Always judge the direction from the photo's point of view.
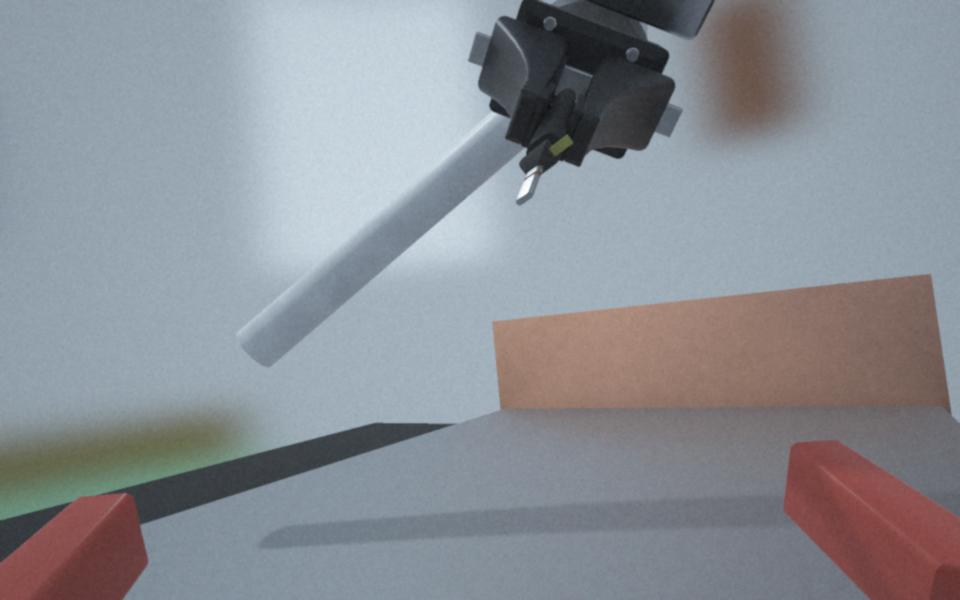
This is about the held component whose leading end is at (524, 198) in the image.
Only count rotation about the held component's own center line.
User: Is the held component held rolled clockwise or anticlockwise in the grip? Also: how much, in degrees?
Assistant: clockwise, 32.0°

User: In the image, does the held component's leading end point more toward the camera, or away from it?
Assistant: toward
